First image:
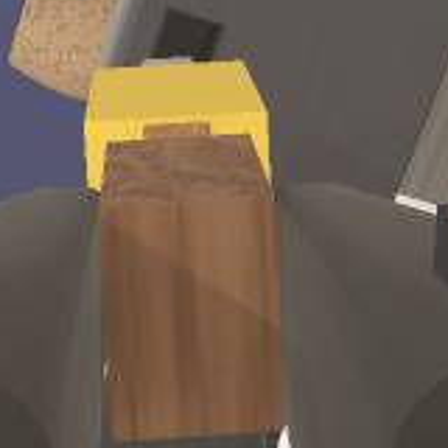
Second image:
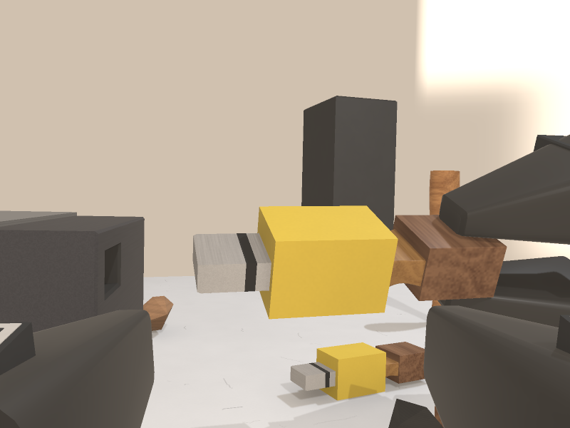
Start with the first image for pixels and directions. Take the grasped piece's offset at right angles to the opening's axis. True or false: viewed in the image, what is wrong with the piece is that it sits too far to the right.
False
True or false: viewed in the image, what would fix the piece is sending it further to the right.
True
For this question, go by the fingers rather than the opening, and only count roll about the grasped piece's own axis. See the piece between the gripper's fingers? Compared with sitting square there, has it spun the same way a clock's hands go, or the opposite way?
It has spun the opposite way to a clock's hands, by 3°.
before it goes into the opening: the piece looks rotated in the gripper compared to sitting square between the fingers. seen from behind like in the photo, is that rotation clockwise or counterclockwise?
counterclockwise
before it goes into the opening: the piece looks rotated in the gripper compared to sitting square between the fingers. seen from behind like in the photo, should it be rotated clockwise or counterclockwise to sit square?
clockwise
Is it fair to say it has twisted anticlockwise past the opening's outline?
Yes
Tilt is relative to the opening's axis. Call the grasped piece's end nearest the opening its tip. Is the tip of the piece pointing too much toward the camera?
No
